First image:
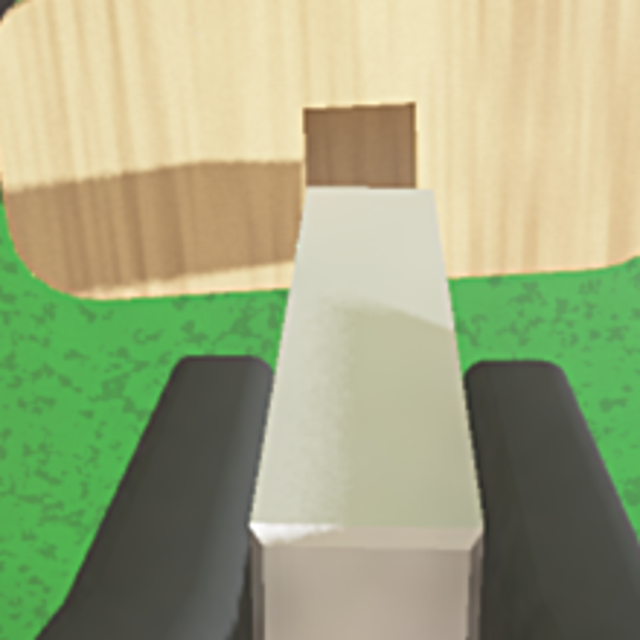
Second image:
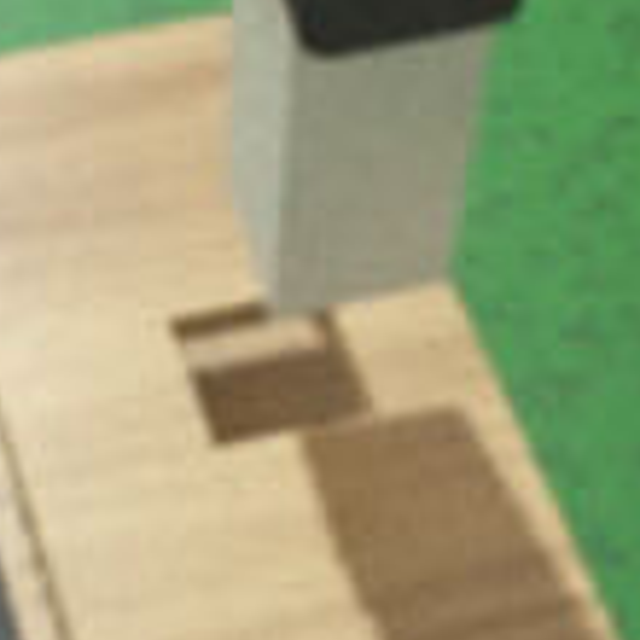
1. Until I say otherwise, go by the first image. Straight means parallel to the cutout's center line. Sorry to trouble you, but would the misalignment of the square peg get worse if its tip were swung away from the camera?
Yes
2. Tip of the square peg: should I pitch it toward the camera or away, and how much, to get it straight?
Toward, 4°
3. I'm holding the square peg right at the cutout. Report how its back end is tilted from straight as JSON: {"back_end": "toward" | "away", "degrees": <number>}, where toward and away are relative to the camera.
{"back_end": "toward", "degrees": 4}
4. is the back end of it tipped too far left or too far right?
left
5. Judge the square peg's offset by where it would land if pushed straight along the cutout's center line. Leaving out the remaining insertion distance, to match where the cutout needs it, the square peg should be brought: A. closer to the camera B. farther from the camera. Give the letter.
A
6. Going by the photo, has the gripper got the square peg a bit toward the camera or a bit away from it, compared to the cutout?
A bit away from the camera, 5 mm.
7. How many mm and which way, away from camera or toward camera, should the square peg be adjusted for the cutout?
5 mm toward the camera.
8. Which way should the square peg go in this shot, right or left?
It should go right.
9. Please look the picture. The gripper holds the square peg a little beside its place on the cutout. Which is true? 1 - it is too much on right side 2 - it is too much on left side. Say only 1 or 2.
2
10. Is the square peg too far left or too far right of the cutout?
left
